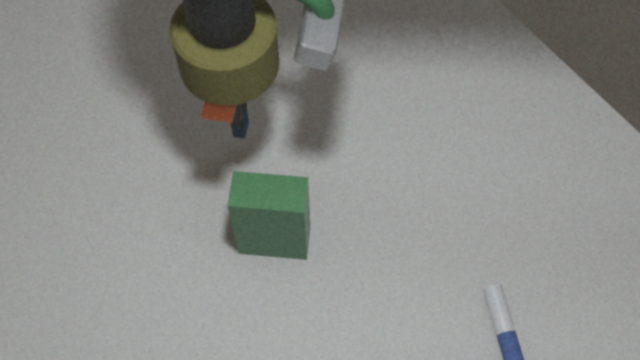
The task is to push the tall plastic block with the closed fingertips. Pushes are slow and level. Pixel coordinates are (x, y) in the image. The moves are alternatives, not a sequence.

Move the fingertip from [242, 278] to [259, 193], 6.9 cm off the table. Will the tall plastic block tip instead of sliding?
Yes.

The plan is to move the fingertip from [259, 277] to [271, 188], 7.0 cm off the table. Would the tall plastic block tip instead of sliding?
Yes
